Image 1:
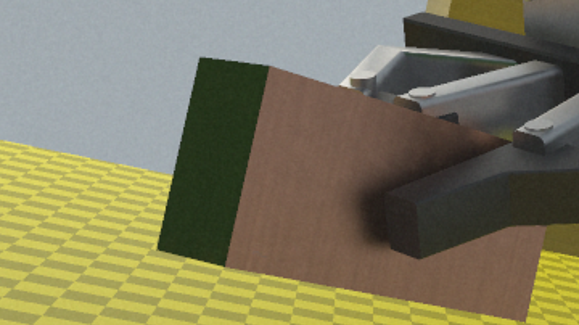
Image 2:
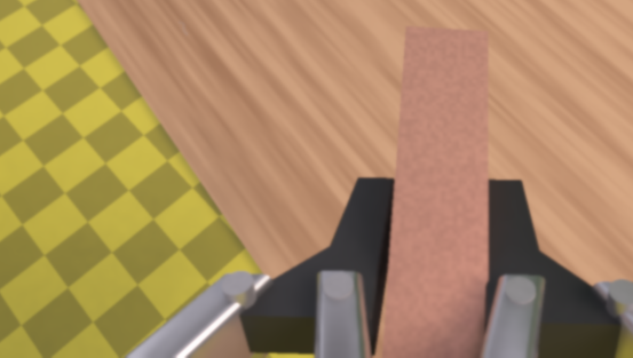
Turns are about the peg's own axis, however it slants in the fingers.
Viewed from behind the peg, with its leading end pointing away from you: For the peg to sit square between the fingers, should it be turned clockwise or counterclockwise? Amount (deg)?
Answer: Counterclockwise, 6 deg
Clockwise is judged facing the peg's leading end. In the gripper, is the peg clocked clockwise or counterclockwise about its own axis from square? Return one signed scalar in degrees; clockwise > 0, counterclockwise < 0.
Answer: -6
